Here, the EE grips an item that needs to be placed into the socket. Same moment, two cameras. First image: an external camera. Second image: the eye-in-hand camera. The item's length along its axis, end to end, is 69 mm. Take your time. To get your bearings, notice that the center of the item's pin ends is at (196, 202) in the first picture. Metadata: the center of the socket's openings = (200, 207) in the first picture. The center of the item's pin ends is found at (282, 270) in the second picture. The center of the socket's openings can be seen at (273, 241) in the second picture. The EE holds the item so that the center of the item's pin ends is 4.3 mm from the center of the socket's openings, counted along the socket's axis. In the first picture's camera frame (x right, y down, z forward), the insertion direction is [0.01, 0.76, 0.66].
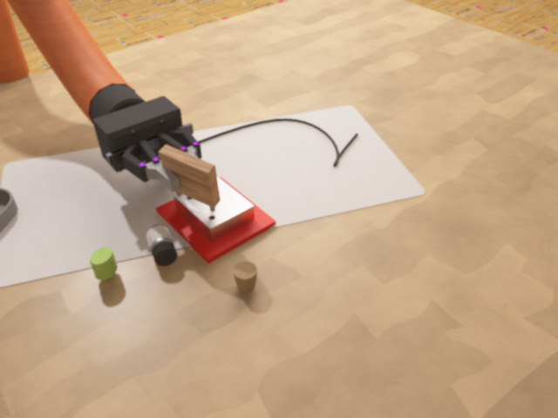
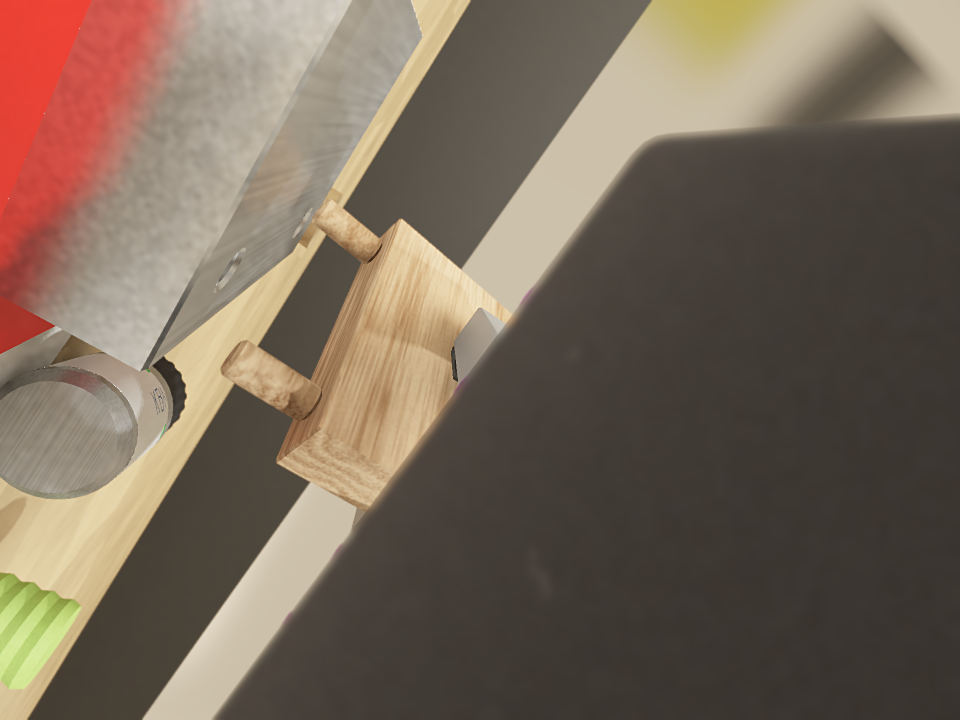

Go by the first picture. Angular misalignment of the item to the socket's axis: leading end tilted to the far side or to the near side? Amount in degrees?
11 deg to the far side
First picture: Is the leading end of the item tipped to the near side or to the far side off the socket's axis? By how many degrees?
11 deg to the far side
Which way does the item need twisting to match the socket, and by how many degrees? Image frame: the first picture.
Clockwise, 21°
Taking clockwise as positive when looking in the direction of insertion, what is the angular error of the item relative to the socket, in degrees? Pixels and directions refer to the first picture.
-21°
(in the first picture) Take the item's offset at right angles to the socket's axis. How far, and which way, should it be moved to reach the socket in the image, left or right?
4.1 mm right
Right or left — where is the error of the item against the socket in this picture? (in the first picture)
Left
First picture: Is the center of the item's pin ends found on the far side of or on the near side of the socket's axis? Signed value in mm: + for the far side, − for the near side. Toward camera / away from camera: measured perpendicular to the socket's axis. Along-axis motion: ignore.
4.0
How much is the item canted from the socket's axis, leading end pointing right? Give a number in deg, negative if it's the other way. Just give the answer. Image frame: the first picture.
3
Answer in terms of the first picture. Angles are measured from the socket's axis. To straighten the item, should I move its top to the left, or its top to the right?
Top to the right
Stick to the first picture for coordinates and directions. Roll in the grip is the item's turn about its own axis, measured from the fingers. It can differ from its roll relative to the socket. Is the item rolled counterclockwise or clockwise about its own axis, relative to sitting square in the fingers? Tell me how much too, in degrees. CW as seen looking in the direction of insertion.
24 deg counterclockwise
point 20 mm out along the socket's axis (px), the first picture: (198, 192)
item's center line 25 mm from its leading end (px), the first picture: (192, 187)
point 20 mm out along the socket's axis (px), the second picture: (370, 304)
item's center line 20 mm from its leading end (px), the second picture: (374, 337)
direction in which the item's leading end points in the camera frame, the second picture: [-0.71, -0.56, -0.43]
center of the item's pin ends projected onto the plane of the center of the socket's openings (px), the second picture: (259, 256)
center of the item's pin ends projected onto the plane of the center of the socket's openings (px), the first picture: (196, 205)
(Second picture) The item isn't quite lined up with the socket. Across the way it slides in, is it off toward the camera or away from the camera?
toward
